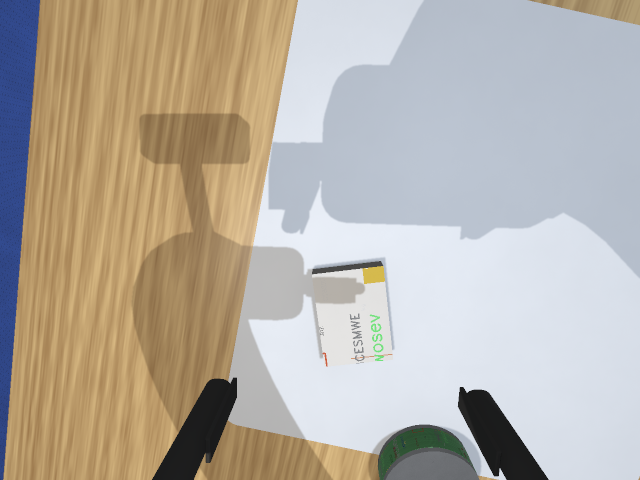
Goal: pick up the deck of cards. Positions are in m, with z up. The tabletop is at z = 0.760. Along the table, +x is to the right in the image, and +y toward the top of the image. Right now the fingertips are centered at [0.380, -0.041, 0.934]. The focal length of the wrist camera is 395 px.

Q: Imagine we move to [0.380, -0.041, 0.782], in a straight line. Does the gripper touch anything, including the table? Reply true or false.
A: false

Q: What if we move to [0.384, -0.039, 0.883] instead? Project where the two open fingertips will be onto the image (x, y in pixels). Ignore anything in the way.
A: [264, 333] and [436, 339]

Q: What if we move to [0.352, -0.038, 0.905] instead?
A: [195, 348] and [384, 355]

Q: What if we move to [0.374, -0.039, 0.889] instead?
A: [245, 337] and [422, 344]

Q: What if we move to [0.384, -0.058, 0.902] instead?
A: [261, 382] and [445, 390]

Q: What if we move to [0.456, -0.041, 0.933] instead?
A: [412, 388] and [637, 398]

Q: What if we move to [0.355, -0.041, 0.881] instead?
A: [216, 335] and [385, 341]

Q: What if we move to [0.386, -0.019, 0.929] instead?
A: [251, 334] and [472, 342]

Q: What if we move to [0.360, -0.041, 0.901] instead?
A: [214, 351] and [399, 359]
